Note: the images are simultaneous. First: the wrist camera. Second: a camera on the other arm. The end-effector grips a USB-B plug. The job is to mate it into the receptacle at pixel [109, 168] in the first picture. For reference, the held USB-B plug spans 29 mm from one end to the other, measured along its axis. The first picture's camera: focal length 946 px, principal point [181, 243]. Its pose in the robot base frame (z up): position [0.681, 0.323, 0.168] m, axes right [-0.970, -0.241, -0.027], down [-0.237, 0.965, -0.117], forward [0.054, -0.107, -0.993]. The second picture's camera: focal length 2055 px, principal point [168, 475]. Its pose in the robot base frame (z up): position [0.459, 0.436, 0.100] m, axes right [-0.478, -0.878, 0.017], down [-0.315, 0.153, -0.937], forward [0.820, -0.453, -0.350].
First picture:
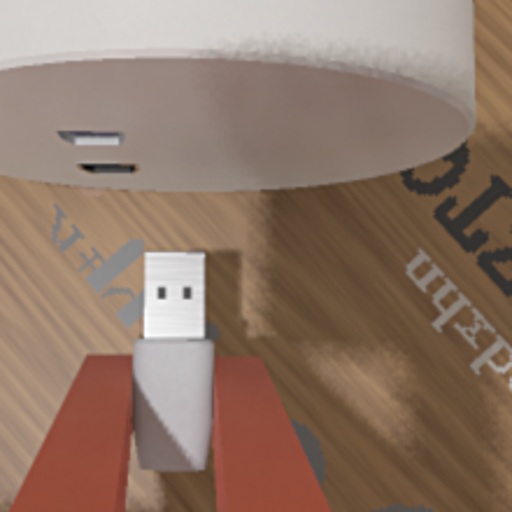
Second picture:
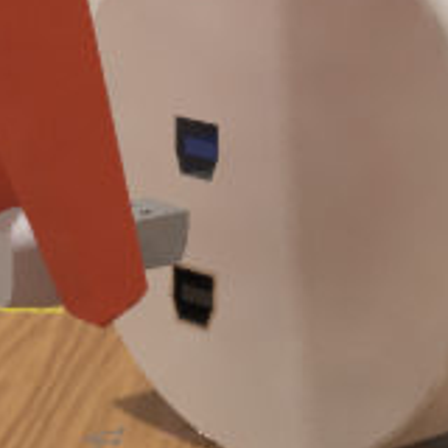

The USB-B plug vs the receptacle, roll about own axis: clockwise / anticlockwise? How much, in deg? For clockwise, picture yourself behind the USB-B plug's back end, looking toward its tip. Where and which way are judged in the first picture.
Clockwise, 2.0°

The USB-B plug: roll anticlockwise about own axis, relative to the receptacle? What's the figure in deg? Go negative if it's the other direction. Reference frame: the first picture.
-2.0

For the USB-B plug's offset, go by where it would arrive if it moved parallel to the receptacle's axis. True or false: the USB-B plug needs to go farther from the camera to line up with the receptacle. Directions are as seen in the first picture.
True

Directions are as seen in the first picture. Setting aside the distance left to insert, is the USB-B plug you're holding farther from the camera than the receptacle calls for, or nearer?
Nearer
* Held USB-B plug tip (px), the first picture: [175, 253]
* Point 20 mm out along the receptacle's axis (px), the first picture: [106, 296]
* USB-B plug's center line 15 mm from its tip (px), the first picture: [173, 361]
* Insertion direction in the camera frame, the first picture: [0.01, -0.99, 0.12]
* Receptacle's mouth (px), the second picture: [193, 297]
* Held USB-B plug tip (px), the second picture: [168, 230]
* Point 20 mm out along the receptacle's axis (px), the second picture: [83, 321]
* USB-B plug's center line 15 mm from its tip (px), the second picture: [79, 248]
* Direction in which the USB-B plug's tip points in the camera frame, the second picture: [0.75, -0.22, 0.63]
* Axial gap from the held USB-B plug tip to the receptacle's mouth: 14.8 mm
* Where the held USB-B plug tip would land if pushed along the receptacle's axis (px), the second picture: [250, 214]
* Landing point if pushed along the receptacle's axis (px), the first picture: [176, 150]

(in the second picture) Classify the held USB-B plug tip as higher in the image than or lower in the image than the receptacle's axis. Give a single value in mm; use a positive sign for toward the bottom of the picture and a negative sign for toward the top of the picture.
-9.4

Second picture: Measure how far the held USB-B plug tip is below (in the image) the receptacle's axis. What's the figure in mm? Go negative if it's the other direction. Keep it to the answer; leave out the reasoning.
-9.4
